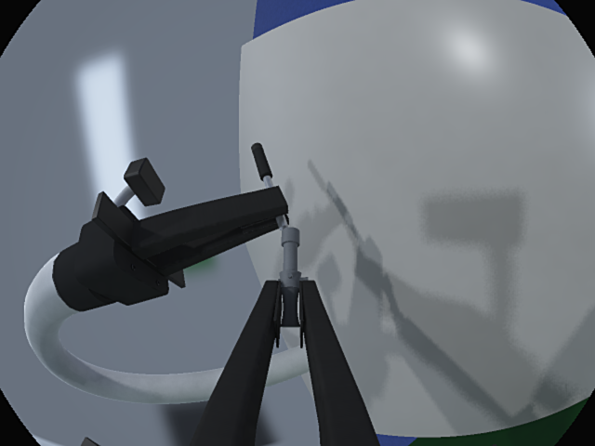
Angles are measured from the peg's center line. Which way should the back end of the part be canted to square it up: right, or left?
It should be canted right.
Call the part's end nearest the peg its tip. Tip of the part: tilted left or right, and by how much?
Right by 17.9°
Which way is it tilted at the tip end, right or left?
right
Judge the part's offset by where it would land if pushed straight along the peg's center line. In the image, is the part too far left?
No
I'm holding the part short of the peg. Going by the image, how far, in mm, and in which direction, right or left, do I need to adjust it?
3.7 mm, left
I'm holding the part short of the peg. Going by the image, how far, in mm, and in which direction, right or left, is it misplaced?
3.7 mm, right
